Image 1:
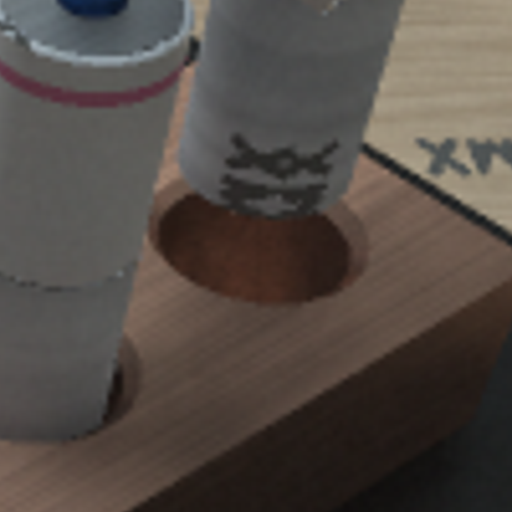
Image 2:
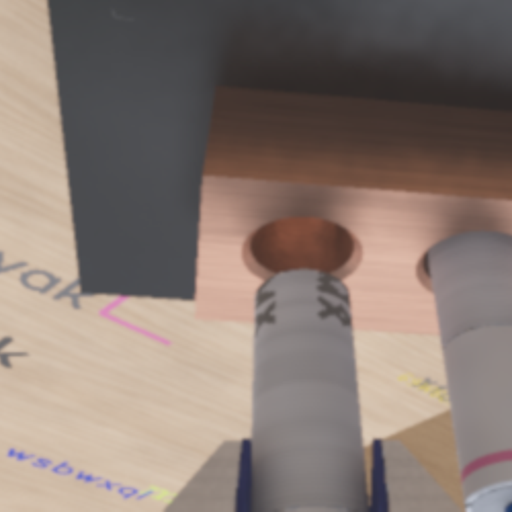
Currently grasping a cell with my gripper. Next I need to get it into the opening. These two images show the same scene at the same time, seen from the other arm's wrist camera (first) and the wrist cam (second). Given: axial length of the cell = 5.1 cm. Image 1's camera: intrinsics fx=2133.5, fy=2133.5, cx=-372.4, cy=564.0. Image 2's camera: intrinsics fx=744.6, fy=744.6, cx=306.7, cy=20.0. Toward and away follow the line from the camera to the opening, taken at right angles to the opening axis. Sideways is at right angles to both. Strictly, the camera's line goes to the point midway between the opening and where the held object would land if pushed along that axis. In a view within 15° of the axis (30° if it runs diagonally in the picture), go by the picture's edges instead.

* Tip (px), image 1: (262, 167)
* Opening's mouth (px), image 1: (256, 232)
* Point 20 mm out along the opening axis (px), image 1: (312, 32)
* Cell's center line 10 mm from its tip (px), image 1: (288, 68)
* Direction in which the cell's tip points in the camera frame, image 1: [0.02, 0.66, 0.75]
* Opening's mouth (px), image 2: (302, 254)
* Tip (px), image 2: (302, 295)
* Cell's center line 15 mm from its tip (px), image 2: (305, 397)
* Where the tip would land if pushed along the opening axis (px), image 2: (302, 258)
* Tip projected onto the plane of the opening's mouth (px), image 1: (246, 227)

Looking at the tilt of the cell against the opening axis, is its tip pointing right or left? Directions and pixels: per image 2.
Left

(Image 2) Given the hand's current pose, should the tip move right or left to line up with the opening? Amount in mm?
0.0 mm

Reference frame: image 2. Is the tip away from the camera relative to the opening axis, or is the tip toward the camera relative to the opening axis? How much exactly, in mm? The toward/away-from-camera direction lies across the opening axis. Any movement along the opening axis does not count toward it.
1.0 mm away

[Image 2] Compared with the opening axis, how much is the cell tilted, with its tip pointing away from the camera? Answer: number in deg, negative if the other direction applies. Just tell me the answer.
0
